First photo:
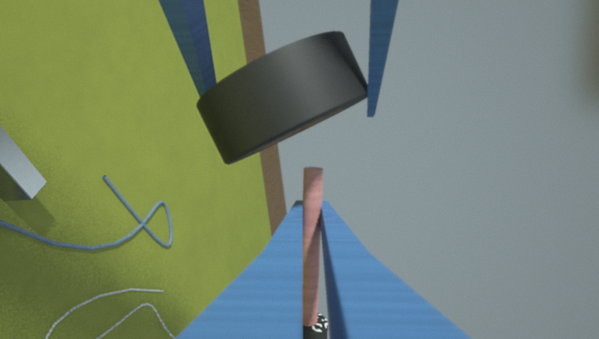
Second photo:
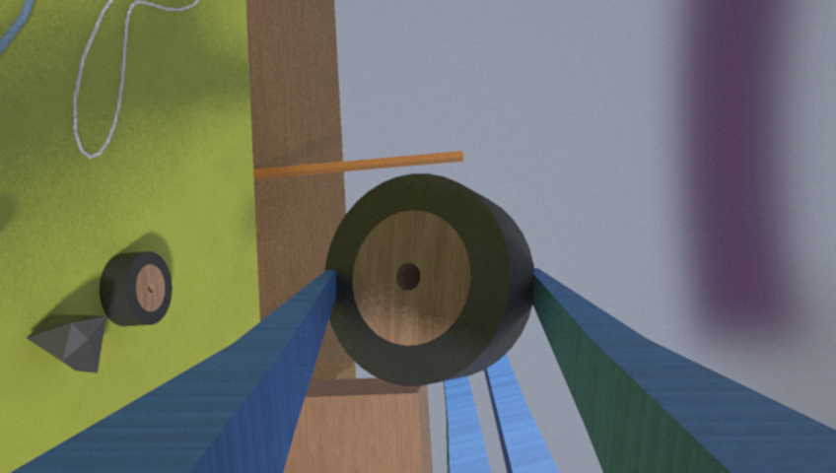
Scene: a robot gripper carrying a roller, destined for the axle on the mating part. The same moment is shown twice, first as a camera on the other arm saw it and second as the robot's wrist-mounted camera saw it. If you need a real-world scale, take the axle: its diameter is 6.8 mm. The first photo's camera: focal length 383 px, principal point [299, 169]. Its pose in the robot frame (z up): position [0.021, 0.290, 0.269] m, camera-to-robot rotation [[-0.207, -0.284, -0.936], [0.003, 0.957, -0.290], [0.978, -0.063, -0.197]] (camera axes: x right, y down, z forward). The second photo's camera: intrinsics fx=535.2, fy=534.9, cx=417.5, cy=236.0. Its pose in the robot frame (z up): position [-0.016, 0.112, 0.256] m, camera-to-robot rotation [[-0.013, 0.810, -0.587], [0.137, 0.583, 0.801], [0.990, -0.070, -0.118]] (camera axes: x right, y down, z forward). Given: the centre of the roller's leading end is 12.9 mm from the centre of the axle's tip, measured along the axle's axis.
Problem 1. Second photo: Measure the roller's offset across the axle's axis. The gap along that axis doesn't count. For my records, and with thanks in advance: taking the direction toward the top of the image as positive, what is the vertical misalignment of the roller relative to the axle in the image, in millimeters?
-4 mm
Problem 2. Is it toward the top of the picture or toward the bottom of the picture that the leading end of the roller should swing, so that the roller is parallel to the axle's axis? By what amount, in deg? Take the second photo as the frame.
0°
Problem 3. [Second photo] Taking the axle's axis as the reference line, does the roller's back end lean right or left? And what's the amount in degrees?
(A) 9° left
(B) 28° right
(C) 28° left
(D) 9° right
C
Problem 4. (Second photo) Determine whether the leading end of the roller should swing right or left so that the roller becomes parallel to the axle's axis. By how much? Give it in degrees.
Left, 28°
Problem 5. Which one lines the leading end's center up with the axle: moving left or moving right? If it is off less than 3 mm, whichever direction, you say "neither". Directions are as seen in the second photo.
Right
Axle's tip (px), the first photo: [313, 168]
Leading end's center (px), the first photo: [298, 130]
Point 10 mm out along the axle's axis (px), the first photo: [314, 139]
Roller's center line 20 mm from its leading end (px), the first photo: [271, 75]
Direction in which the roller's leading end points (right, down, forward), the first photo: [0.44, 0.90, 0.06]
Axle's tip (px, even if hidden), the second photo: [457, 273]
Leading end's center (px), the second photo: [444, 282]
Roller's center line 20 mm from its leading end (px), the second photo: [409, 276]
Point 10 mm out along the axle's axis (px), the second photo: [459, 270]
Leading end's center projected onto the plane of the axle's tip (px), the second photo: [442, 285]
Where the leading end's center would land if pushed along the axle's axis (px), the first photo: [297, 169]
